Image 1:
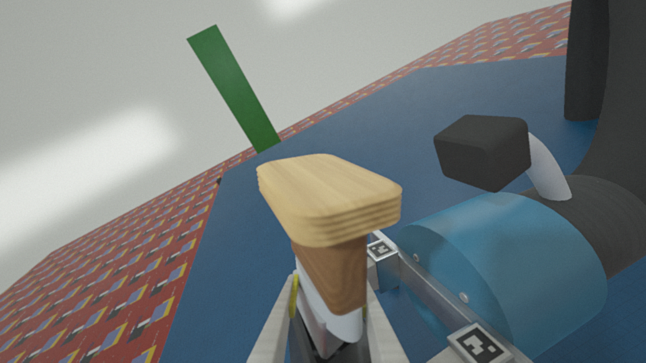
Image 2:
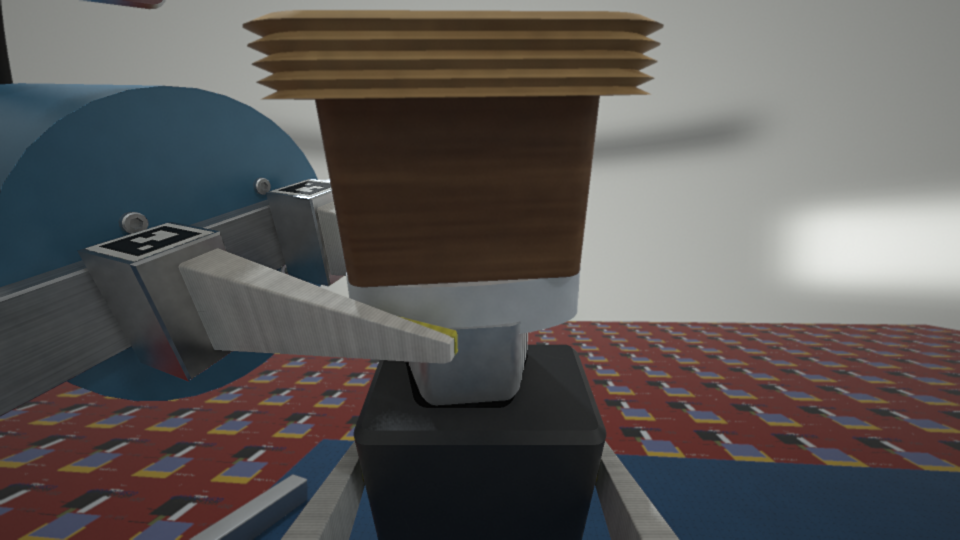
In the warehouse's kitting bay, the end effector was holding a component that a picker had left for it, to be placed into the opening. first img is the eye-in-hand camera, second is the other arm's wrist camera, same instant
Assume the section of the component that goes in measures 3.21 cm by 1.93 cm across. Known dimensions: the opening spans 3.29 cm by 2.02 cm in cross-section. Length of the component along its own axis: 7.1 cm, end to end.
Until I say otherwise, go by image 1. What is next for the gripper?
Twist the component 5.0° clockwise, as seen from its tail end. Move the component 1.1 mm towards the camera. Then push it straight in.
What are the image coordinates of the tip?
(326, 320)
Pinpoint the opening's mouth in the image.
(327, 324)
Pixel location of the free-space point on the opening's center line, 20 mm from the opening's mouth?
(326, 288)
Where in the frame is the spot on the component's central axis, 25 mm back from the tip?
(324, 277)
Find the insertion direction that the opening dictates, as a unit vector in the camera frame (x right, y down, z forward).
[0.02, 0.95, 0.32]
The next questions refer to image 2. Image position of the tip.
(469, 374)
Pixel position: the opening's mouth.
(464, 375)
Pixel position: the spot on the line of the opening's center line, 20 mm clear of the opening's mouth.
(463, 308)
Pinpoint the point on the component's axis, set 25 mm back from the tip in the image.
(466, 284)
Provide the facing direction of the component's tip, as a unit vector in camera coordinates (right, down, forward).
[0.01, 0.91, 0.42]
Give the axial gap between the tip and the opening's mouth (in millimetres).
0.6
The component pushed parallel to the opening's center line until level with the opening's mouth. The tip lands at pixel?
(469, 376)
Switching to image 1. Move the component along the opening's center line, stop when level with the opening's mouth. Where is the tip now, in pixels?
(326, 321)
